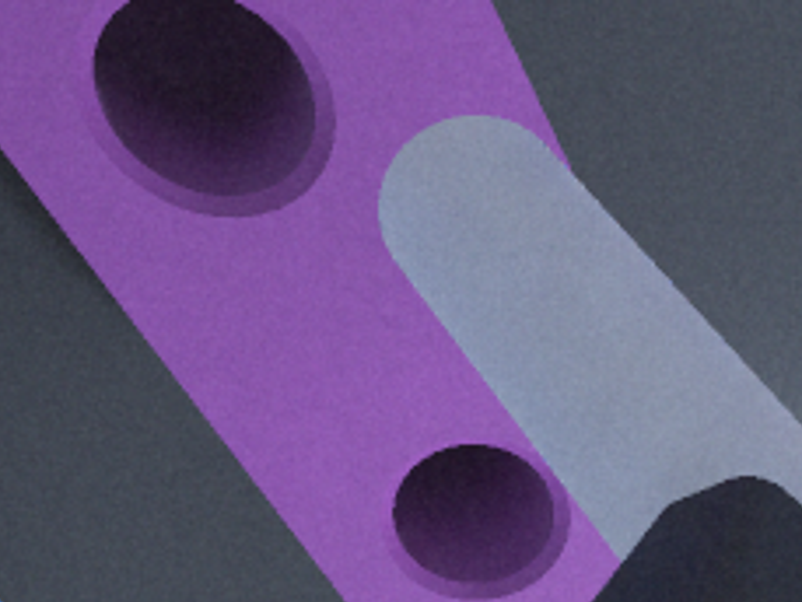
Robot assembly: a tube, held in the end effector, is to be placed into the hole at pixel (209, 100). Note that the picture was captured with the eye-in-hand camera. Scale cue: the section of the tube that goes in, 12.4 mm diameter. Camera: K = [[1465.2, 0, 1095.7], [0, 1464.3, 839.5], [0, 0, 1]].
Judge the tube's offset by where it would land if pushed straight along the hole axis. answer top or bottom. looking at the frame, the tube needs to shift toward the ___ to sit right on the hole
top

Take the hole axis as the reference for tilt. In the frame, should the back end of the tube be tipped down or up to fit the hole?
up

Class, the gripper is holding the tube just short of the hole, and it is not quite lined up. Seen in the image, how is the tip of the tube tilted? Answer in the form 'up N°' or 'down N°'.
up 11°

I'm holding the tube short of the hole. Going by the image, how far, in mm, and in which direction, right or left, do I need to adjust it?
13.0 mm, left

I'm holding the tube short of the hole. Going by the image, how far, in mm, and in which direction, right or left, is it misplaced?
13.0 mm, right

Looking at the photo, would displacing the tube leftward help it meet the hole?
Yes

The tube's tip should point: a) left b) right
b

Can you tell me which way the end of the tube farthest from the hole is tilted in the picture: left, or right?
Right
